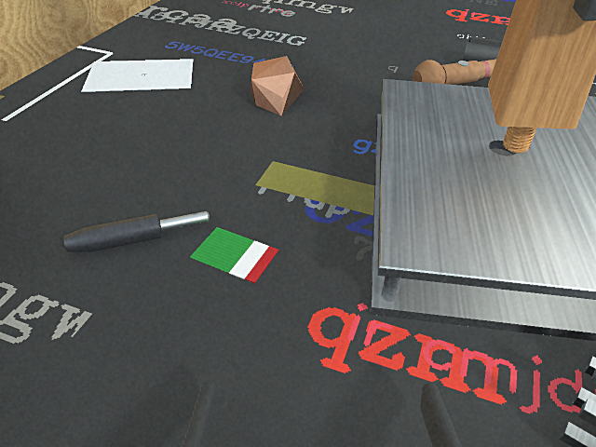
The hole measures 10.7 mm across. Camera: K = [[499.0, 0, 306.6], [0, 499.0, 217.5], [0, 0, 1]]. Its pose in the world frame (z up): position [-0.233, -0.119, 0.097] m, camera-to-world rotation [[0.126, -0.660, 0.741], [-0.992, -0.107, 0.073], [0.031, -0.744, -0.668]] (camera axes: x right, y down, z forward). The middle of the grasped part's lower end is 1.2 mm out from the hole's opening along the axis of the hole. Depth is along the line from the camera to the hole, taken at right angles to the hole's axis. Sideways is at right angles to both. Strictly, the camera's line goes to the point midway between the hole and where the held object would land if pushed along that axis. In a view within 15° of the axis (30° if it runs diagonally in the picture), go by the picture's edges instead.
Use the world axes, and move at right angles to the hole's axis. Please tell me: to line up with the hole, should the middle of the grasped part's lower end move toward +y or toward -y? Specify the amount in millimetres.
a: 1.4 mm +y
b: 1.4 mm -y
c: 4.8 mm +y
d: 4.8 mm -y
c
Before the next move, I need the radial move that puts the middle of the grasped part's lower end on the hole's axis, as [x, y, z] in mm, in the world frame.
[-0.9, 4.8, 0.0]
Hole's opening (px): x=502, y=147
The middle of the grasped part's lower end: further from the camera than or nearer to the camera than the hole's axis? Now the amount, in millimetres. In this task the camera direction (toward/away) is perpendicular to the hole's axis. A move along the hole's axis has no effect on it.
2.4 mm further
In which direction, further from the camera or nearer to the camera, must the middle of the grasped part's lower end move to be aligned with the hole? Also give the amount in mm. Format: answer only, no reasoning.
2.4 mm nearer
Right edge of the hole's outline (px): x=516, y=151
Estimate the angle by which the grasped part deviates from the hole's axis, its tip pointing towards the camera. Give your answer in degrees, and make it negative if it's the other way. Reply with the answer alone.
-8
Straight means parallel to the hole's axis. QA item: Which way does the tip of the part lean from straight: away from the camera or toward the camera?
The tip leans 8° away from the camera.
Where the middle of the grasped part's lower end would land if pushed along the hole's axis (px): x=515, y=147
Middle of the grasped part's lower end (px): x=515, y=145
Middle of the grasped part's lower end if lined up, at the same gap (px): x=503, y=145
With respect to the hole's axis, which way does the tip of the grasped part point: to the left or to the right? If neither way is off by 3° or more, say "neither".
neither
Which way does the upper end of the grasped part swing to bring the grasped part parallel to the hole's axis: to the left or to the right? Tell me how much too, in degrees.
1° right
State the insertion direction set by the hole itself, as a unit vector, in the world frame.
[0.00, 0.00, -1.00]
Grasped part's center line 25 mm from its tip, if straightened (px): x=538, y=85
